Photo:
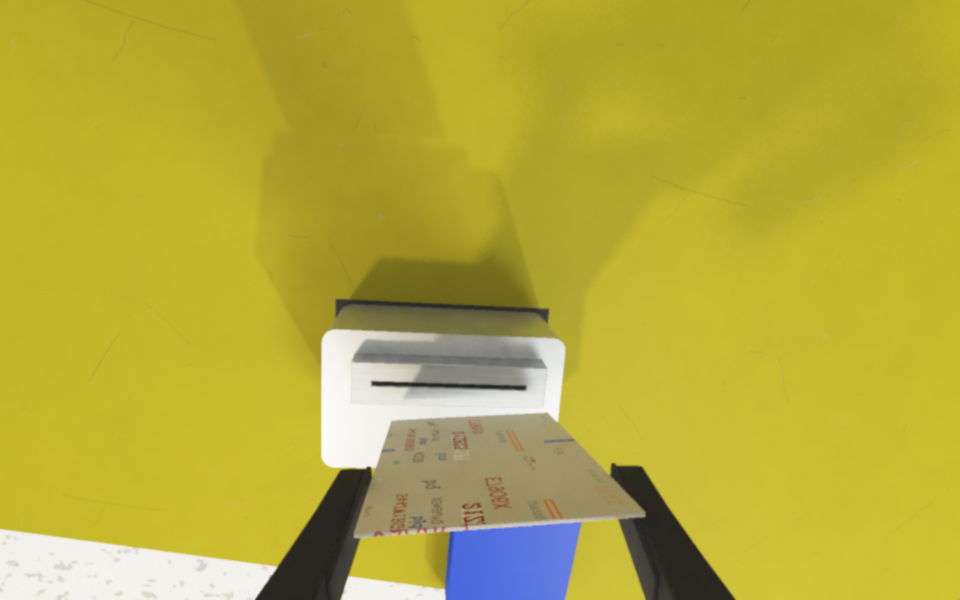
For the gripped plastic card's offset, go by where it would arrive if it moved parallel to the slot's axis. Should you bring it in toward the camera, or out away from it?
In toward the camera

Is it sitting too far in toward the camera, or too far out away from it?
Too far out away from it

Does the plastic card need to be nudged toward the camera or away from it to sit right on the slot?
Toward it

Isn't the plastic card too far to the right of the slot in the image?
Yes

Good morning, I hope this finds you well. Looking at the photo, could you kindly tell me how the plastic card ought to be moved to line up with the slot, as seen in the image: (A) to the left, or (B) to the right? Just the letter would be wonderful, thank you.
A

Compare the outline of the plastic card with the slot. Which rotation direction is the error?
Counterclockwise

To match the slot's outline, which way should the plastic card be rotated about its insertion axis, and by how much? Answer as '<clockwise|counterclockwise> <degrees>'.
clockwise 5

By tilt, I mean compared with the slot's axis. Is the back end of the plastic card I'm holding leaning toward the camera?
Yes.

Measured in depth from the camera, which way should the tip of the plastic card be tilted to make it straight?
Toward the camera

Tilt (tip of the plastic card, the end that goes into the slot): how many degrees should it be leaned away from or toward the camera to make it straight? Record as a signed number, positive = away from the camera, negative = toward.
-12°
